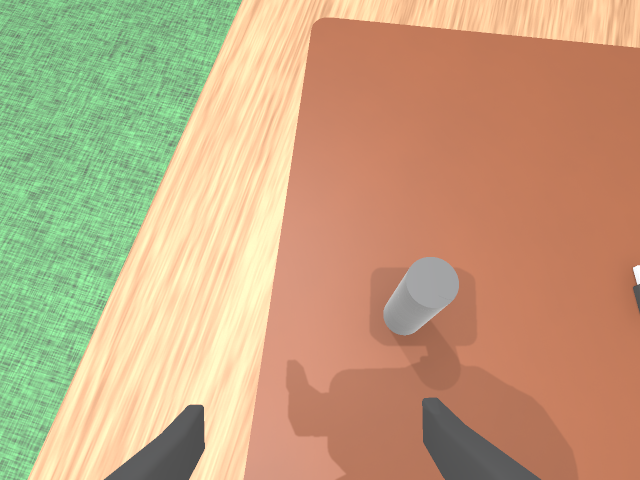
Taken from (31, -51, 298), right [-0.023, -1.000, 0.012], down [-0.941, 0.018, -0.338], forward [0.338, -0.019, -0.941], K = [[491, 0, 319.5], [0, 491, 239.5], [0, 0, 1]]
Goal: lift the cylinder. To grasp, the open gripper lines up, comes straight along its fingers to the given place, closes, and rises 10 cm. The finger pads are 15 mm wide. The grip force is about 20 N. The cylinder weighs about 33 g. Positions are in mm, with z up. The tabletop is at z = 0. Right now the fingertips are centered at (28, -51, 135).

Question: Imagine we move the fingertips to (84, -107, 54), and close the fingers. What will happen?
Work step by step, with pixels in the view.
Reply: Open fingertips: (356, 302) and (489, 299)
Their height above the table: 54 mm
Way in: clear.
The fingers overlap it by 27 mm from their tips.
Width at the pads: 24 mm
Once gripped, the pads press on it head-on.
Weight: about 33 g
Center of mass: (415, 300)
The pads can hold that.
Answer: It's held firmly, and lifts cleanly.
